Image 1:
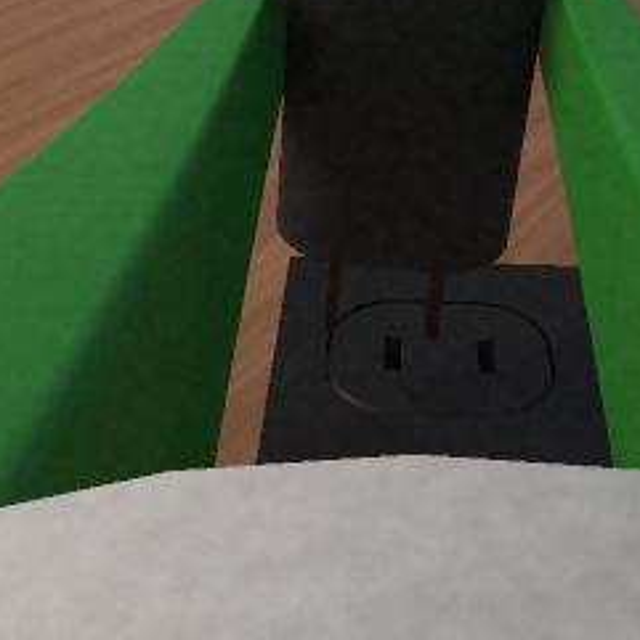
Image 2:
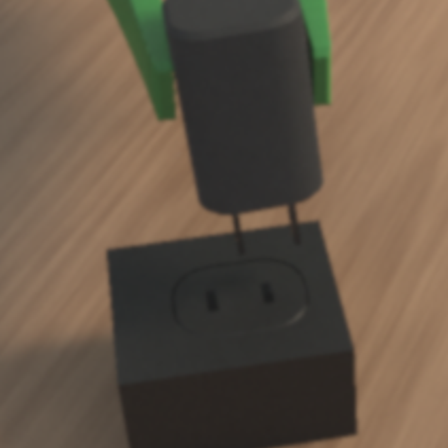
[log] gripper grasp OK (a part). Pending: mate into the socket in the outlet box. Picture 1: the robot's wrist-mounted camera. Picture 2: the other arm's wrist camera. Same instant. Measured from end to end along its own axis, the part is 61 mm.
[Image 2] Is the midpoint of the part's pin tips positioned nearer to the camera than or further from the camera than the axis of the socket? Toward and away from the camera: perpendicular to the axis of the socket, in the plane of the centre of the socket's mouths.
Further
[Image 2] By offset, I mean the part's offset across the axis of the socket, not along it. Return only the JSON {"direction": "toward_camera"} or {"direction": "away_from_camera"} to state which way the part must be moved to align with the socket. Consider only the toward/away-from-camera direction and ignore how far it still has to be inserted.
{"direction": "toward_camera"}
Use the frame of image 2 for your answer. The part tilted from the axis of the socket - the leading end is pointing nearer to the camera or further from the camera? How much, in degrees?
4° nearer
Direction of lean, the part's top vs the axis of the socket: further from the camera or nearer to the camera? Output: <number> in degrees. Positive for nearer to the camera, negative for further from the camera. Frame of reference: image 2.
-4
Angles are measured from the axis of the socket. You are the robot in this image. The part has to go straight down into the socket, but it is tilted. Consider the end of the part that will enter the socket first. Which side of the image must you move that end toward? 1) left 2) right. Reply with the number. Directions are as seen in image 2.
1
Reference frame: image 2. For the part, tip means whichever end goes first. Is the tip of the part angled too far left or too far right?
Too far right
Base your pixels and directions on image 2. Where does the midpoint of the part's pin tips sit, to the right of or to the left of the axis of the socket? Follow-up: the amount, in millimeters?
7.6 mm right
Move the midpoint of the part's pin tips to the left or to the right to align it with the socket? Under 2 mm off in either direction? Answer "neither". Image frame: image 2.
Left
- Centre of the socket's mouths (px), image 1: [439, 354]
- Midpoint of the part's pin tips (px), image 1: [381, 319]
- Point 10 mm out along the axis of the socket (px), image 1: [443, 292]
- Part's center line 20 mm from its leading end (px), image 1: [394, 190]
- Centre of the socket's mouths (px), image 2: [239, 296]
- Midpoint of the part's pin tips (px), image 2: [268, 242]
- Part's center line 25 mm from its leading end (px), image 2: [253, 150]
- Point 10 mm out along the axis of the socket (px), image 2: [236, 263]
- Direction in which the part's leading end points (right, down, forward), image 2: [0.09, 0.80, 0.59]
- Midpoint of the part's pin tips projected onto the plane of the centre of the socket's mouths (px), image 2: [271, 275]
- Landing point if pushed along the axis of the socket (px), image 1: [379, 381]
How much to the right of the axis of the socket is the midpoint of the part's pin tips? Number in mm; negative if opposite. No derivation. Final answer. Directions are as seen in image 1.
-7.9
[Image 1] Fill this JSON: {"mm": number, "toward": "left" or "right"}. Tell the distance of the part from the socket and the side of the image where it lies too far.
{"mm": 7.9, "toward": "left"}
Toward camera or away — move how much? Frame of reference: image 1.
6.2 mm away from the camera.
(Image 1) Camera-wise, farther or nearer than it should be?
Nearer
